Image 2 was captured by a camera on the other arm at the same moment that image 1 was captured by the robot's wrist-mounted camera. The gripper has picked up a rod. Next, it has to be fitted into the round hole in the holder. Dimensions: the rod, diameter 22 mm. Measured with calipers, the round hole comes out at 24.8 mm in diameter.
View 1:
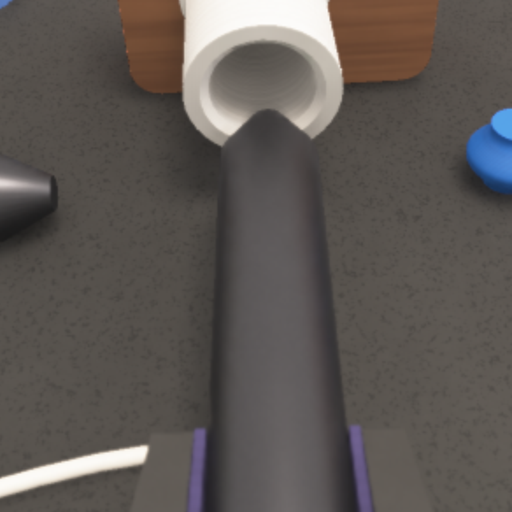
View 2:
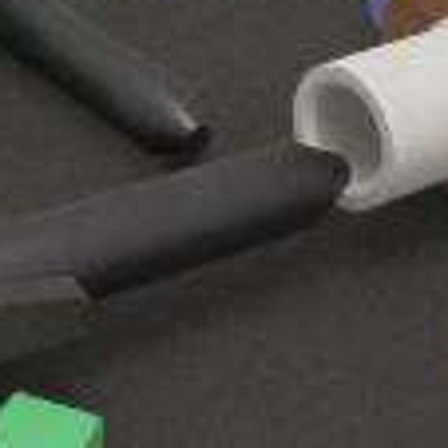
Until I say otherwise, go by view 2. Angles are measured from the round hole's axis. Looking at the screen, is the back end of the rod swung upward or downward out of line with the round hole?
upward
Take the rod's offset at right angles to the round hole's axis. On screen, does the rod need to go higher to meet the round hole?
Yes
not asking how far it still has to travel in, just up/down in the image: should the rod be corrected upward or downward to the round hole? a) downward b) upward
b
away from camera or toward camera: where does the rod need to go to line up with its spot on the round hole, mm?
toward camera, 4.7 mm
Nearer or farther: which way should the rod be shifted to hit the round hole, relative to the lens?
Nearer
